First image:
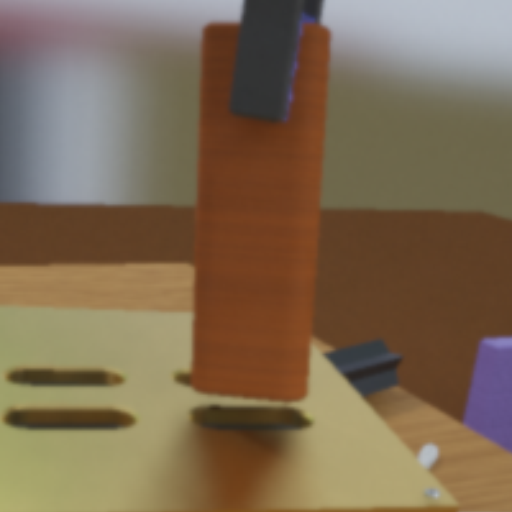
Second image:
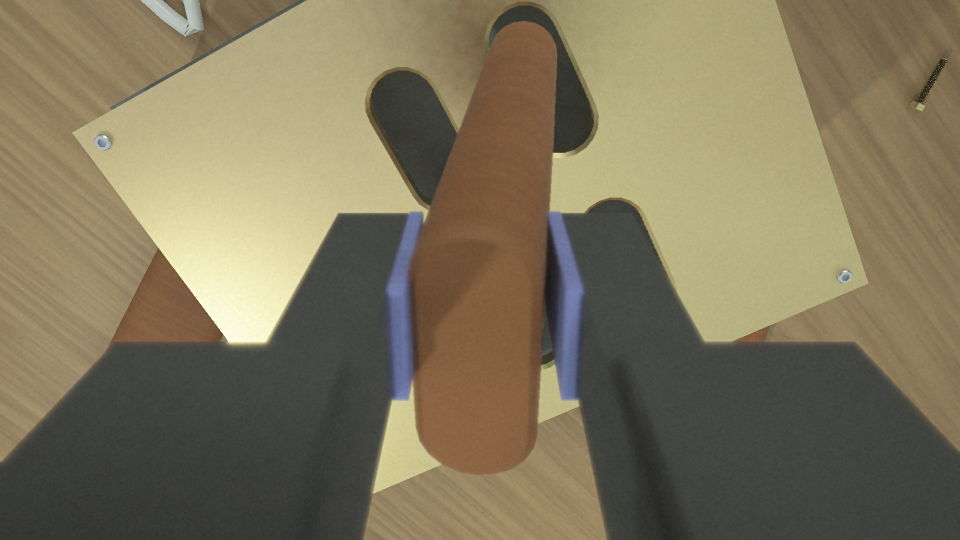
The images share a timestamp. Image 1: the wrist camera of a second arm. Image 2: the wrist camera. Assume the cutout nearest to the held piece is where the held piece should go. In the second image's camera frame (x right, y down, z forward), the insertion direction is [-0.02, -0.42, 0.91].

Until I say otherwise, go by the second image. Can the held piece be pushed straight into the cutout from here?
No. Swing the held piece's back end 6.6° to the right and 5.0° toward the top of the picture, pivoting on its tip. Roll it 27.0° anticlockwise, as seen from its back end. Shift the held piece 5.2 mm to the right and 2.8 mm toward the top of the picture. Then guide it straight in.
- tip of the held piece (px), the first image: [248, 393]
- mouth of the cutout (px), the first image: [251, 417]
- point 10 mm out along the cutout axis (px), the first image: [255, 387]
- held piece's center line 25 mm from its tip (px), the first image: [252, 314]
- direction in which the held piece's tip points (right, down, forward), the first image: [-0.05, 0.97, 0.24]
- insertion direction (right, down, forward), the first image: [-0.11, 0.93, 0.36]
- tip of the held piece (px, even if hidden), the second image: [522, 99]
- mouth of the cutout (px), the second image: [542, 83]
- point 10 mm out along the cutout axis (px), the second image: [546, 91]
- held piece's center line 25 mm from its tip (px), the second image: [516, 134]
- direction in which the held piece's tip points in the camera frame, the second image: [0.10, -0.49, 0.86]
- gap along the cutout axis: 5.3 mm
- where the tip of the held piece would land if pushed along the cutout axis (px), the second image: [521, 94]
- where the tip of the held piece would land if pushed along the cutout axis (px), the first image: [246, 409]
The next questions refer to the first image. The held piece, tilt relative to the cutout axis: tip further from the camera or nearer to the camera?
nearer
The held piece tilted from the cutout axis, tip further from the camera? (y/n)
no
